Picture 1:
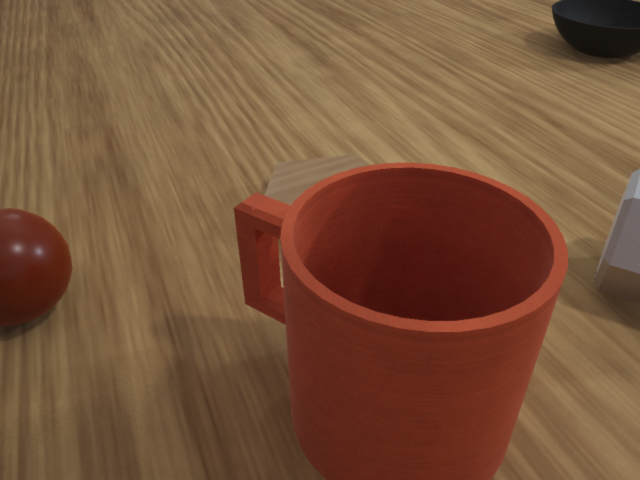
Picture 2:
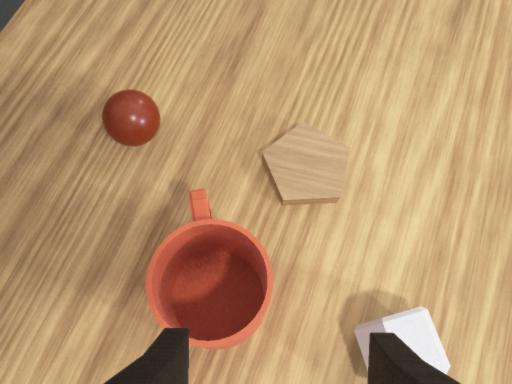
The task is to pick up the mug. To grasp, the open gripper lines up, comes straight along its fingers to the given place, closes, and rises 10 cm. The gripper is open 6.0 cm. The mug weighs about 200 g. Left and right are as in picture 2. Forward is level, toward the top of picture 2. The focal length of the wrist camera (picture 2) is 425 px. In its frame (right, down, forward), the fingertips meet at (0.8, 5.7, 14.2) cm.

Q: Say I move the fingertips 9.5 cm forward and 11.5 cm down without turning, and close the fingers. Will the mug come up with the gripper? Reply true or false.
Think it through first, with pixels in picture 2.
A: Open fingertips: (219, 206) and (308, 209)
Their height above the table: 7.9 cm
Way in: a finger hits the mug at (212, 224).
Answer: false

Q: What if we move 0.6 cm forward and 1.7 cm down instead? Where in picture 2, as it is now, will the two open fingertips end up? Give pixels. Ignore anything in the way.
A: (195, 344) and (355, 348)

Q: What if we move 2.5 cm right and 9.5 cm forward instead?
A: (261, 115) and (405, 119)

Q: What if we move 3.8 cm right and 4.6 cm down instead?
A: (290, 360) and (427, 363)

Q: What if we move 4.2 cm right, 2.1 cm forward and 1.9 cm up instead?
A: (319, 289) and (511, 293)

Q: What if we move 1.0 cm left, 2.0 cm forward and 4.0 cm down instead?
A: (180, 311) and (317, 314)

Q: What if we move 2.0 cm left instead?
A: (127, 361) and (307, 365)
